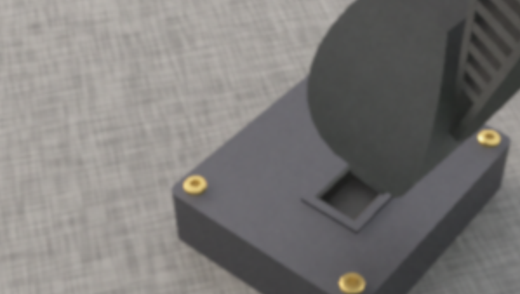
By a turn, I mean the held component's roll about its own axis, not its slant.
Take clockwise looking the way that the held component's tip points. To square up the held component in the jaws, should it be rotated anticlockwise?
No
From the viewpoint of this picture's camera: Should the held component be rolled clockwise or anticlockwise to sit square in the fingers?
Clockwise
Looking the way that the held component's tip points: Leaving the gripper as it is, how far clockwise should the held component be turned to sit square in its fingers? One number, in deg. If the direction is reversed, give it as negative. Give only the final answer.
+23
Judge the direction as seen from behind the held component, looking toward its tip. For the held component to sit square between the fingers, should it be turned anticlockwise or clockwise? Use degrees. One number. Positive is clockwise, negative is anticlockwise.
+23
